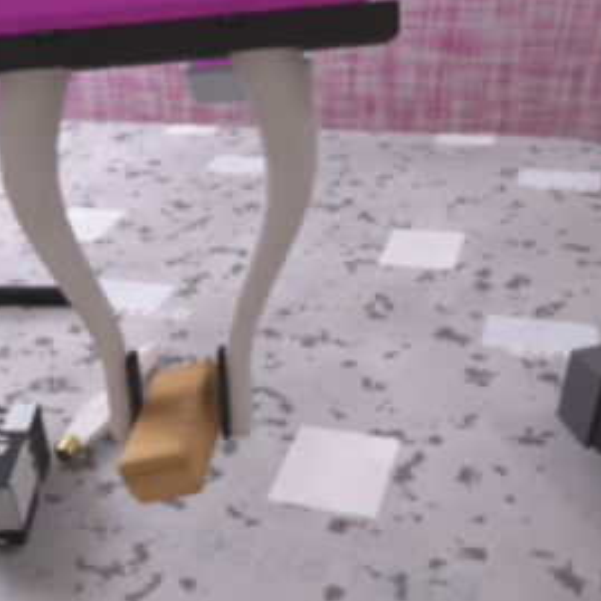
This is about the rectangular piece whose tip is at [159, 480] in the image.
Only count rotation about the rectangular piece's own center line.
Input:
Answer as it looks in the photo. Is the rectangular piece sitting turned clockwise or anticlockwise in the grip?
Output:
Anticlockwise
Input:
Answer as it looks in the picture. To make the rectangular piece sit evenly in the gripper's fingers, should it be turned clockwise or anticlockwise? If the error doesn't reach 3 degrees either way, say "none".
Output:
Clockwise
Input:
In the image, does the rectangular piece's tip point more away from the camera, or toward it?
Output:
Toward
